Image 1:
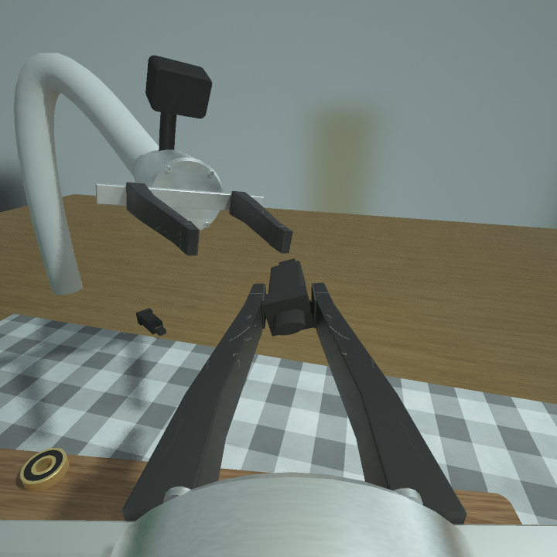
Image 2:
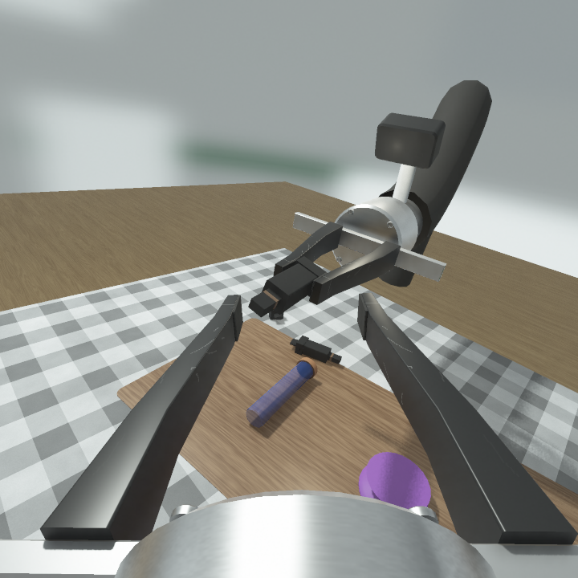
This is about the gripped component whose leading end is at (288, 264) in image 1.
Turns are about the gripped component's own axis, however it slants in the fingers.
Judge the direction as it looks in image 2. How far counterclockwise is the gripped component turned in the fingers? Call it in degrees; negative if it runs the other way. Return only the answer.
-13.8
